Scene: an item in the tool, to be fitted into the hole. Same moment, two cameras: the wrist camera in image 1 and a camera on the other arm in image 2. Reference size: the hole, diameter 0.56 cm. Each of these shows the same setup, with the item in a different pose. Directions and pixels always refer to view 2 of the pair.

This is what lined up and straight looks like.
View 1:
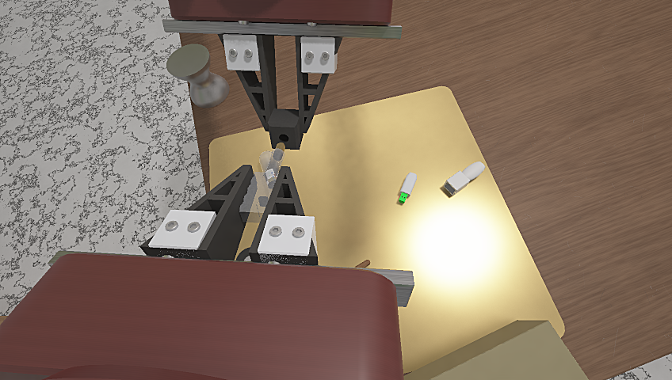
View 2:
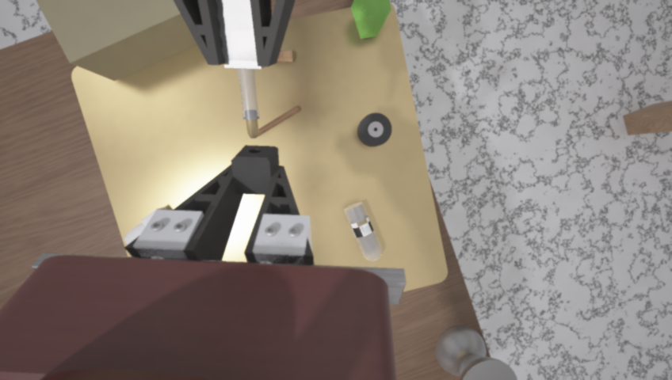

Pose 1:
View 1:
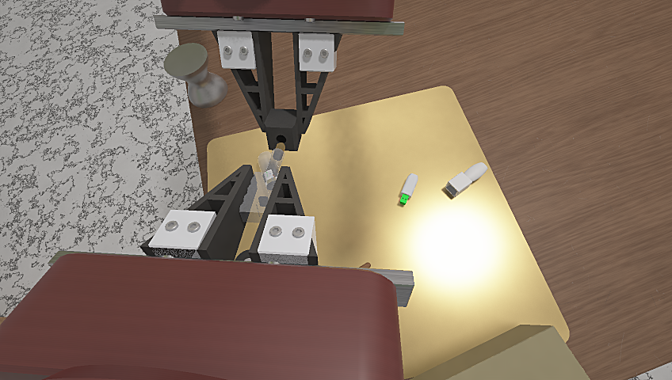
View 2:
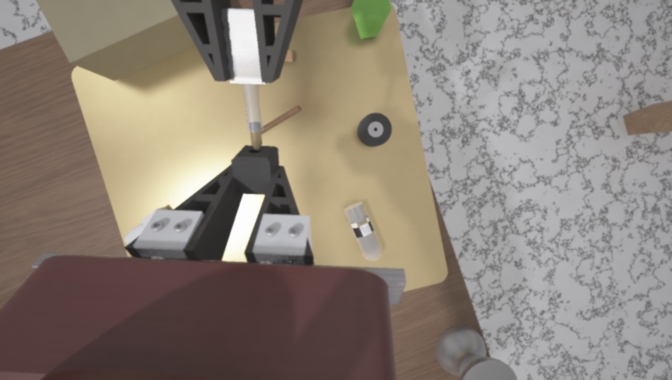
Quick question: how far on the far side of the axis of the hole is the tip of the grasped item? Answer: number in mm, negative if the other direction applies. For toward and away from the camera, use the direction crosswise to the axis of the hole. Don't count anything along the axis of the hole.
3.1
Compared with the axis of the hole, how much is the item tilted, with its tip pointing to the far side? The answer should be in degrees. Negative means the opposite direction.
0
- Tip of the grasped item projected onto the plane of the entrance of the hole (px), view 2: [257, 148]

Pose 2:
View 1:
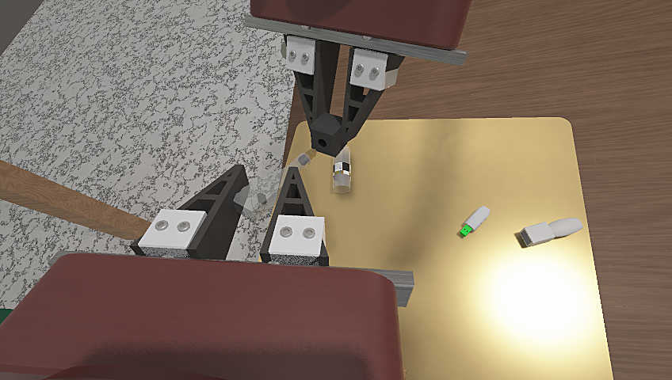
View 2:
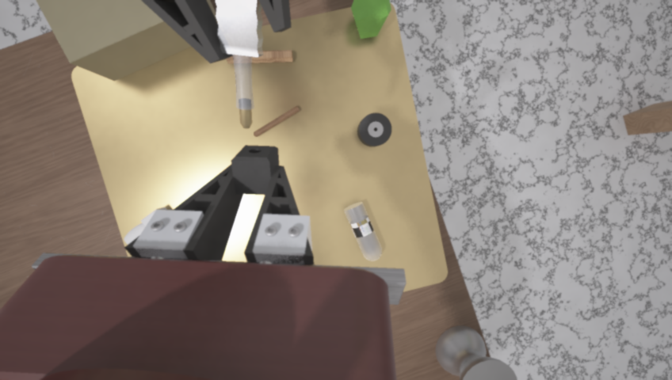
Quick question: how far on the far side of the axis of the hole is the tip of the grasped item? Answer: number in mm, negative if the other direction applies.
-2.1
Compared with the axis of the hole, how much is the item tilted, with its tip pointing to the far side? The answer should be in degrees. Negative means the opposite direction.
4
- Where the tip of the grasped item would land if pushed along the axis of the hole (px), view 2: [249, 152]

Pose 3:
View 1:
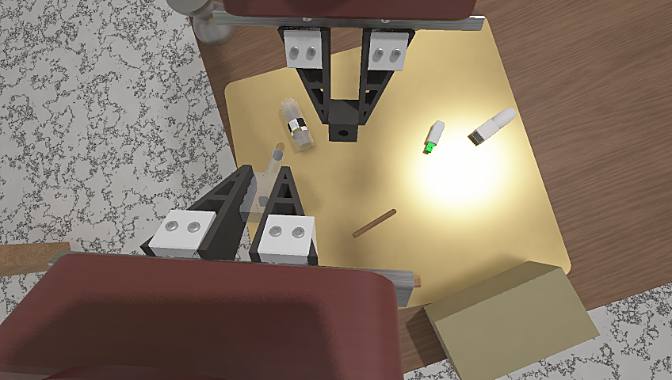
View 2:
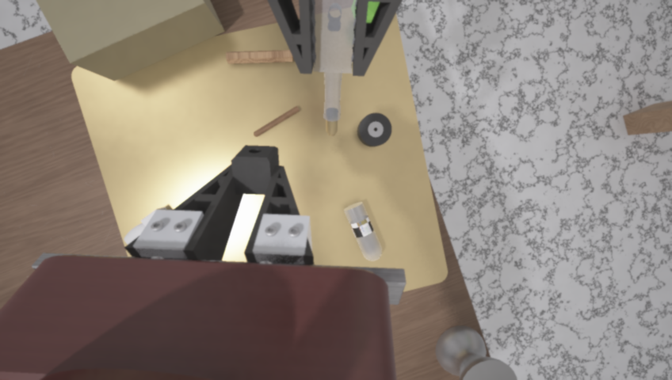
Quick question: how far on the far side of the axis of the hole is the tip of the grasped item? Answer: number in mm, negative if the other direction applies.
-5.0
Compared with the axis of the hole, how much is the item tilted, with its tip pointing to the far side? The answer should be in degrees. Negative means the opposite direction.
16
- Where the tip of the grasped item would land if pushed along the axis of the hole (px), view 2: [331, 152]
